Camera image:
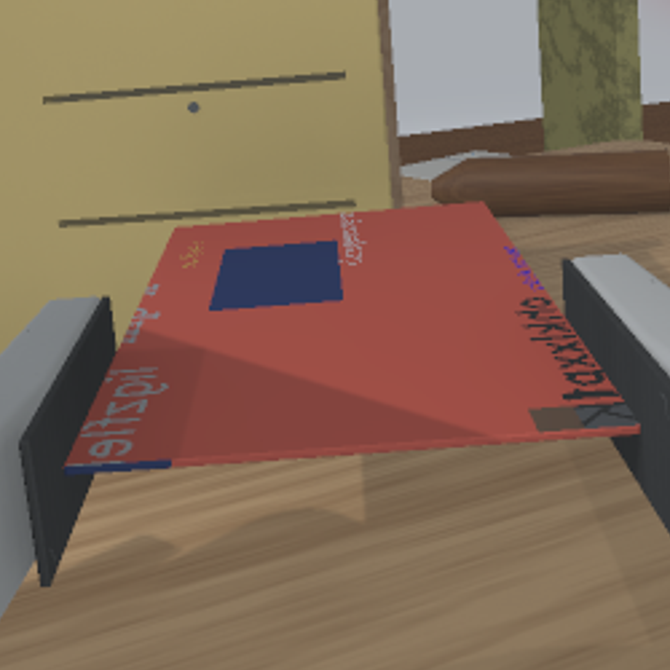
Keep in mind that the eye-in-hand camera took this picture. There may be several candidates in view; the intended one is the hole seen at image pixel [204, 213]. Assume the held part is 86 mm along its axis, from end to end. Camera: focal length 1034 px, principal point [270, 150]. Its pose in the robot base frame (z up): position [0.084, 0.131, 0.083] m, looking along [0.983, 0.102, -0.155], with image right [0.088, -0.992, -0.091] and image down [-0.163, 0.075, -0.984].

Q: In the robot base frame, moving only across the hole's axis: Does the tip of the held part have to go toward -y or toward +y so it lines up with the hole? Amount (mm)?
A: +y, 22.3 mm

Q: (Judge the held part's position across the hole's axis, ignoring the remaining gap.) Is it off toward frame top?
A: Yes

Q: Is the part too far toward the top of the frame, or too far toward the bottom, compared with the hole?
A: Too far toward the top

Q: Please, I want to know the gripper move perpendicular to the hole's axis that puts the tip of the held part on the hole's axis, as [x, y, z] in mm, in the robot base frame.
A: [0.0, 22.3, 1.2]

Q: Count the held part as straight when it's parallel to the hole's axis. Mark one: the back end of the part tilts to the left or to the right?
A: right

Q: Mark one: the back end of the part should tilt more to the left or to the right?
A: left

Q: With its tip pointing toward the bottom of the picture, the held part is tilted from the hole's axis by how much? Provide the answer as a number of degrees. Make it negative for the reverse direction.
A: -1.7

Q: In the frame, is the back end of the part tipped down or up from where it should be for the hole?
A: down

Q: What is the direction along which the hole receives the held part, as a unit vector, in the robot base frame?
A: [1.00, 0.00, 0.00]

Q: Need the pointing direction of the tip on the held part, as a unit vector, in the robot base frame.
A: [1.00, 0.05, 0.03]

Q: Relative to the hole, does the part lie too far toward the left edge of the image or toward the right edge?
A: It lies too far toward the right edge.

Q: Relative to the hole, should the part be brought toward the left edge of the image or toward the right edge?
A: It should be brought toward the left edge.
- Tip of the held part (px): [328, 216]
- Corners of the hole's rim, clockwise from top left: [63, 220], [349, 200], [350, 207], [64, 227]
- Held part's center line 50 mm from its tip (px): [336, 316]
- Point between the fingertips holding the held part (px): [338, 331]
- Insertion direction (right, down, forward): [0.09, -0.16, 0.98]
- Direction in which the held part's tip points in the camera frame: [0.03, -0.19, 0.98]
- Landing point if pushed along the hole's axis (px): [328, 212]
